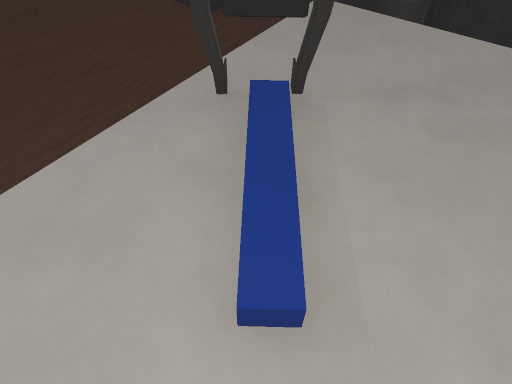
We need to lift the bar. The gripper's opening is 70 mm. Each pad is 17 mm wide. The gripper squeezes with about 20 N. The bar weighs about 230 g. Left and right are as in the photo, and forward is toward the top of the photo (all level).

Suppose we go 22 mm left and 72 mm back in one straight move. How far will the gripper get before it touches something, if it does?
About 18 mm
